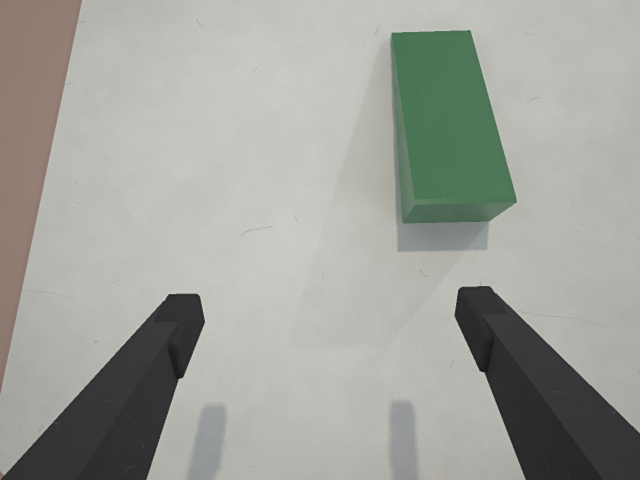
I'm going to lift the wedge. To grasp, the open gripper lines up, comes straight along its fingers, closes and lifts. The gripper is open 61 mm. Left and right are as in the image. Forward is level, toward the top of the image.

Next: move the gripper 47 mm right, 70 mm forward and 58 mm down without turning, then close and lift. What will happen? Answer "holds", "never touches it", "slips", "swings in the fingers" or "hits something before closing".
holds
